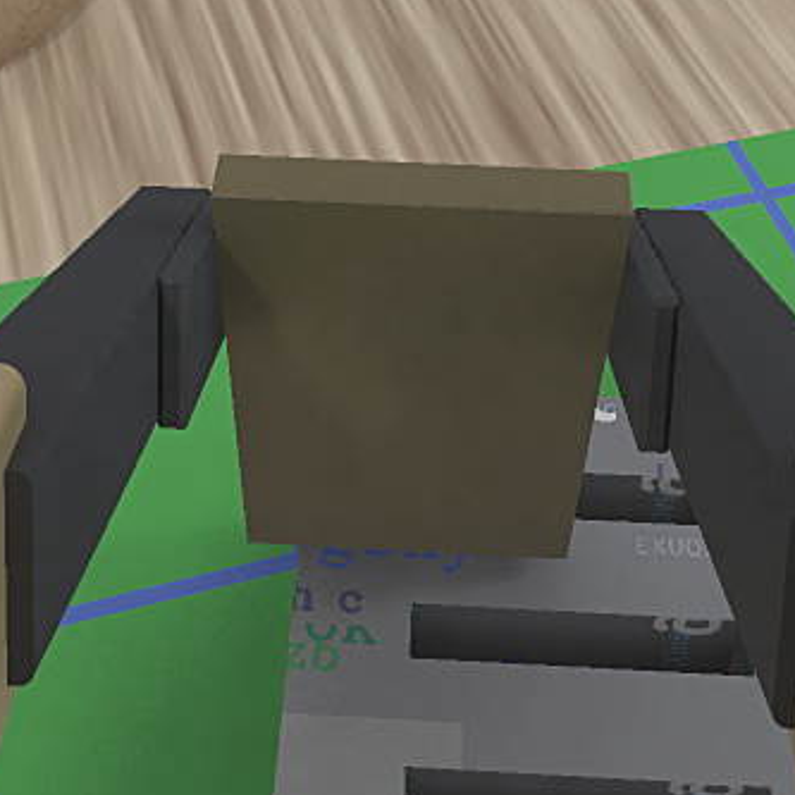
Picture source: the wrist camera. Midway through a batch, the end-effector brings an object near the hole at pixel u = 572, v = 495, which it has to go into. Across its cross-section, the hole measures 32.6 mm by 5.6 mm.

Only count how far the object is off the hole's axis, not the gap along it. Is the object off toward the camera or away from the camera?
toward the camera
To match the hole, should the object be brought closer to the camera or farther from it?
Farther
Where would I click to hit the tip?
[407, 531]
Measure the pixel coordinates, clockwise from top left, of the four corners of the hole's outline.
[416, 464], [727, 479], [733, 527], [415, 511]
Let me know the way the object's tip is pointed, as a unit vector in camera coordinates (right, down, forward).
[-0.01, 0.73, 0.69]
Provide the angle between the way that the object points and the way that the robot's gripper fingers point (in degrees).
58°
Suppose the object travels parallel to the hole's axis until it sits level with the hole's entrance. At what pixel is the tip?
[406, 540]
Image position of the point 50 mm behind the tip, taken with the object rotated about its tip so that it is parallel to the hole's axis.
[422, 188]
